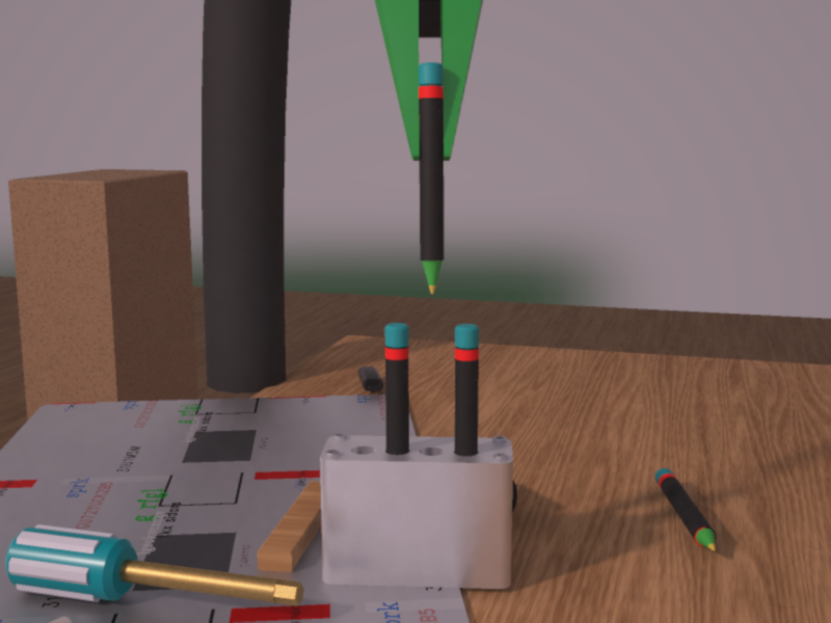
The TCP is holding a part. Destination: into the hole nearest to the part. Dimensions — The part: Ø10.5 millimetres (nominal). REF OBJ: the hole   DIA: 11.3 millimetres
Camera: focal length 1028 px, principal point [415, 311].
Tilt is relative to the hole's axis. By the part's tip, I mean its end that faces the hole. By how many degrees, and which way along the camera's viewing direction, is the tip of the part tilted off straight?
5.5° toward the camera
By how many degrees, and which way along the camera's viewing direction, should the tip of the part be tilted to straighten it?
5.5° away from the camera
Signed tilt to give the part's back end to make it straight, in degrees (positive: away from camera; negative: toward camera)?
-5.5°
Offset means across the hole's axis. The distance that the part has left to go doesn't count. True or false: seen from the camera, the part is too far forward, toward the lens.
True
